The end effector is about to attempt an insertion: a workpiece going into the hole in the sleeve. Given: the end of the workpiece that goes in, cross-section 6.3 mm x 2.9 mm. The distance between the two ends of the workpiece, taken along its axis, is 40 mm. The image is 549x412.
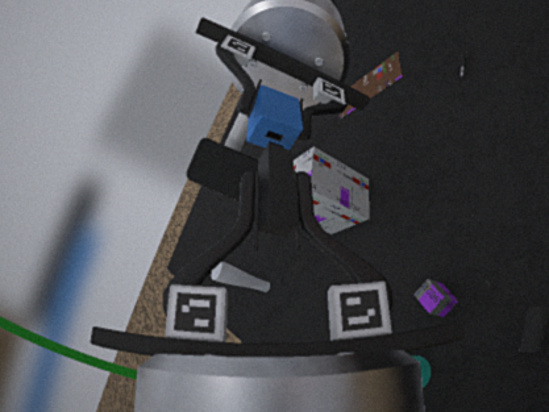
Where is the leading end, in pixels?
(274, 145)
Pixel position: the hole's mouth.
(274, 136)
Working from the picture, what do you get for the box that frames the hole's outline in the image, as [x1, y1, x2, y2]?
[265, 131, 283, 141]
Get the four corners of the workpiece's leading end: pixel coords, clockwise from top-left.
(269, 140), (283, 145), (280, 150), (266, 145)
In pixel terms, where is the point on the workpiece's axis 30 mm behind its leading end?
(277, 203)
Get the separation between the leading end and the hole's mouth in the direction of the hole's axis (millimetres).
6 mm
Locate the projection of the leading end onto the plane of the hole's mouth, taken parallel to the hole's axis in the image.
(274, 136)
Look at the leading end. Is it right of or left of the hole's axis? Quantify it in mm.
0 mm
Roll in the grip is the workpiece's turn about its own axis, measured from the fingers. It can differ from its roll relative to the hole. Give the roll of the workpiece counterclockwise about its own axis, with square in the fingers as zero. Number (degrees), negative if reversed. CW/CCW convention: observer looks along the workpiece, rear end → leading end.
-25
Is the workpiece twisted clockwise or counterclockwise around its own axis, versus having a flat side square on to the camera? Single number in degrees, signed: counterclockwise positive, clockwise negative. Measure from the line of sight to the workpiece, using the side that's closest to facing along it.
-27
